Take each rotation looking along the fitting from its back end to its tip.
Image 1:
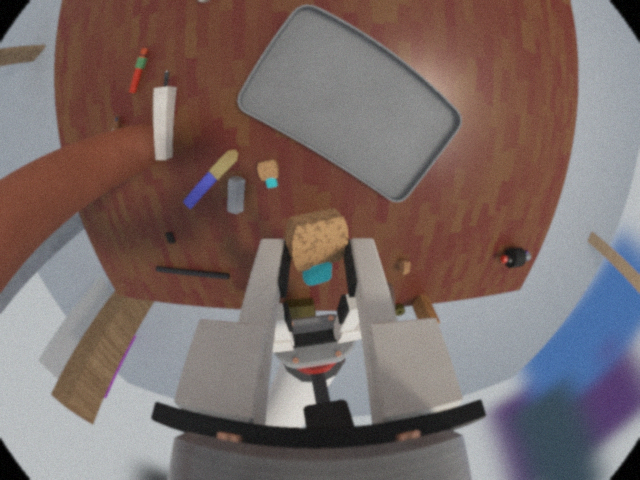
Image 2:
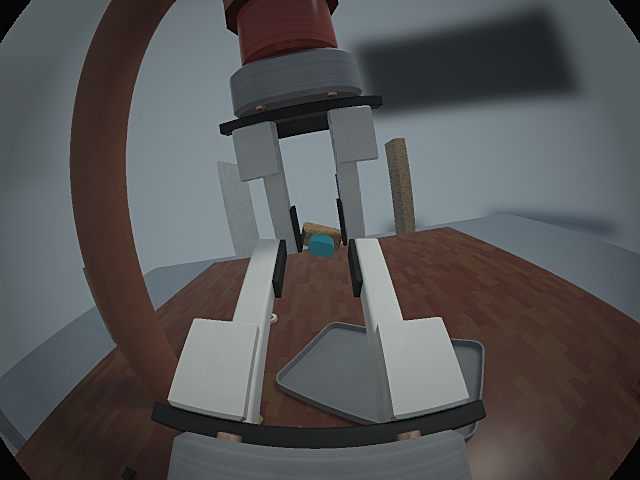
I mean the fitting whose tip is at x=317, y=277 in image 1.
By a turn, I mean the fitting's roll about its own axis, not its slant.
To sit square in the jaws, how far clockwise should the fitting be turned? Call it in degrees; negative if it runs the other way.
22
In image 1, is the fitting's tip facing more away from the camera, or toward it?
away
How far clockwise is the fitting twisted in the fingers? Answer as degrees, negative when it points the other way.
-22
